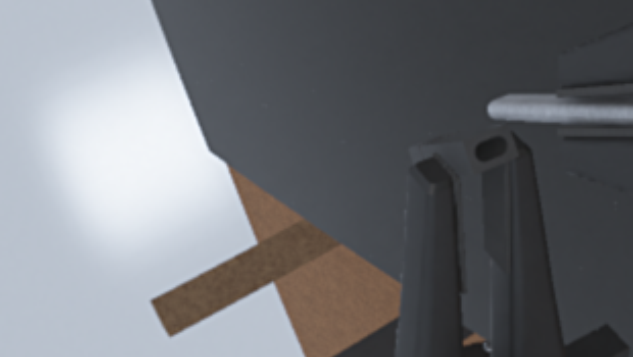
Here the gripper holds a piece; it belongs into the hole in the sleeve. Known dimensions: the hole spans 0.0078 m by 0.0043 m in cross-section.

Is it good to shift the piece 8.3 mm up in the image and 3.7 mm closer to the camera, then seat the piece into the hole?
No. That move goes the wrong way. Swing the piece's back end 7° up in the image and 5° closer to the camera, pivoting on its leading end. Move the piece 8.3 mm down in the image and 3.7 mm closer to the camera. Then push it straight in.
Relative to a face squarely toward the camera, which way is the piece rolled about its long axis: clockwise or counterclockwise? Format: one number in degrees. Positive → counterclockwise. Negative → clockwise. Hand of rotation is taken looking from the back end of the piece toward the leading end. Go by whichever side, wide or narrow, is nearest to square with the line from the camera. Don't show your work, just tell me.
+20
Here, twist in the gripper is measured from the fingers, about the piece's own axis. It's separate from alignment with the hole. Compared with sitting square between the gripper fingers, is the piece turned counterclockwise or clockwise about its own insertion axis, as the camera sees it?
Counterclockwise
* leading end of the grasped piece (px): (503, 106)
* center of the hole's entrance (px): (491, 148)
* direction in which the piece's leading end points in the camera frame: [-0.33, 0.00, 0.94]
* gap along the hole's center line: 1.0 mm
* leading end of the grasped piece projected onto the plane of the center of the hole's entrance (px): (501, 107)
